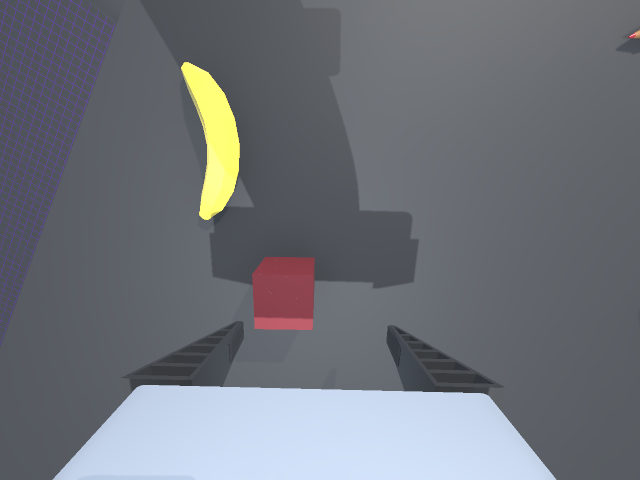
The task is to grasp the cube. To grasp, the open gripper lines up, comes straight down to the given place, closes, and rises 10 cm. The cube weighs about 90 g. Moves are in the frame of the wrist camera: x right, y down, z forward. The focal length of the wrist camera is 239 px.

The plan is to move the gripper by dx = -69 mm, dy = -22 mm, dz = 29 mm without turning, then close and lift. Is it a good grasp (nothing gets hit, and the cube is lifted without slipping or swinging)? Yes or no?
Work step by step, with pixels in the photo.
Open fingertips: [174, 291] and [297, 294]
Their height above the table: 26 mm
Way in: a finger hits the cube at [297, 297].
Answer: No

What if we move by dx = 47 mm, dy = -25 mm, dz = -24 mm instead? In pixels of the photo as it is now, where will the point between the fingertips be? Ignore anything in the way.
[387, 307]

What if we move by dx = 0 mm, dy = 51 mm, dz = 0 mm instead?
[315, 400]

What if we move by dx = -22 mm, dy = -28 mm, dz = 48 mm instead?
[293, 282]

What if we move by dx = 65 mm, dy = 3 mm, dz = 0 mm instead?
[403, 336]

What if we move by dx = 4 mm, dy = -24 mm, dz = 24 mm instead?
[320, 291]

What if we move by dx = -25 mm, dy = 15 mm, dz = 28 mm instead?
[286, 337]
